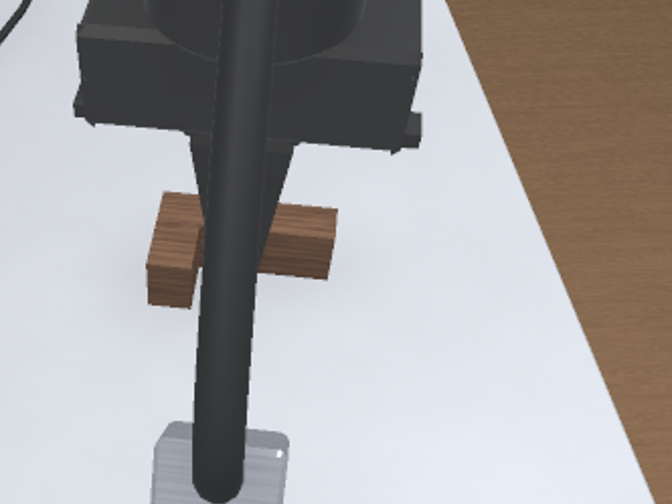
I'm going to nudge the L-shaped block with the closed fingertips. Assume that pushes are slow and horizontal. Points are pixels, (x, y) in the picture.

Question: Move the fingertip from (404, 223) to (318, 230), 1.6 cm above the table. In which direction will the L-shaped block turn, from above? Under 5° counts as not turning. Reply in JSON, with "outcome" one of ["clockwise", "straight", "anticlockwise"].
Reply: {"outcome": "straight"}
